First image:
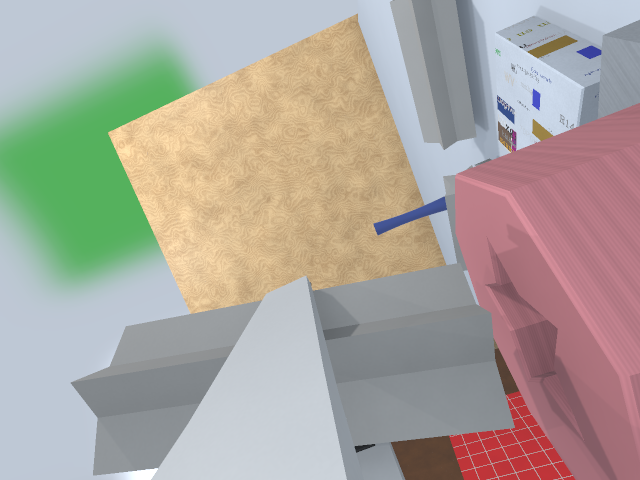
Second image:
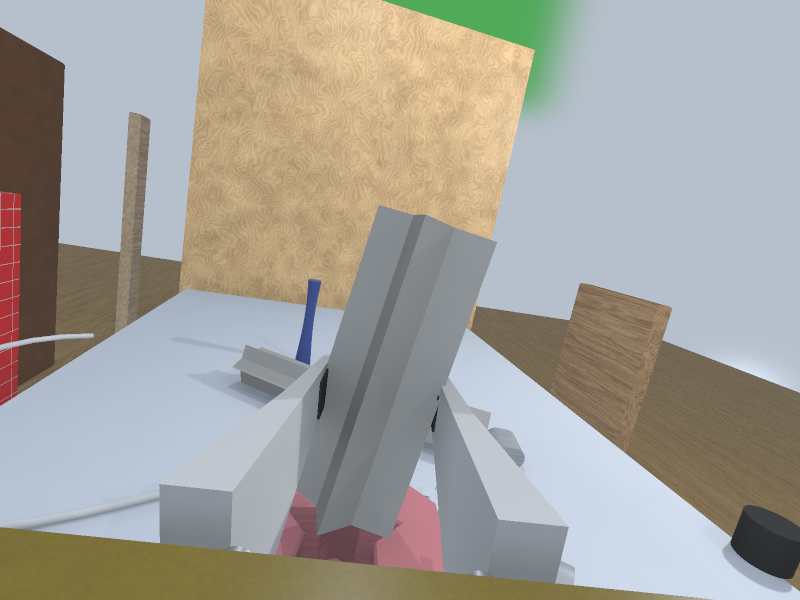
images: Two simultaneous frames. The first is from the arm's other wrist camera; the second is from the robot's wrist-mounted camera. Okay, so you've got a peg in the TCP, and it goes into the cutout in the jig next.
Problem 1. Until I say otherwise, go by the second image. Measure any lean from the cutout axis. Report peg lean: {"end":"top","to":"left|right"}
{"end":"top","to":"right"}
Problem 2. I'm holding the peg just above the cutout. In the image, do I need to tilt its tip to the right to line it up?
Yes
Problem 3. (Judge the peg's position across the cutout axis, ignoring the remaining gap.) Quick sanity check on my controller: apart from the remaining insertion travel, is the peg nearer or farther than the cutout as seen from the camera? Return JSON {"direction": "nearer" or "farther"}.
{"direction": "farther"}
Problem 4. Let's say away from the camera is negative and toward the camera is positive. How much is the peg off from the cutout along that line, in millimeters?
-0.6 mm
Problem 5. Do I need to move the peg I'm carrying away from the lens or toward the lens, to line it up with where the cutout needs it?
I need to move it toward the lens.
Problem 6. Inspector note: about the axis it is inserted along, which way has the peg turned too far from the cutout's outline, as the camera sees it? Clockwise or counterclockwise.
counterclockwise
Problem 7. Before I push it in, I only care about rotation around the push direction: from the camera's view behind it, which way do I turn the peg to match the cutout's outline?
Clockwise
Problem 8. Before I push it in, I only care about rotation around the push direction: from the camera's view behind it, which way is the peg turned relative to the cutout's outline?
Counterclockwise
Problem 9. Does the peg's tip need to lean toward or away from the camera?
It needs to lean away from the camera.
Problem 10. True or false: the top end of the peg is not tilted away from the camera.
False
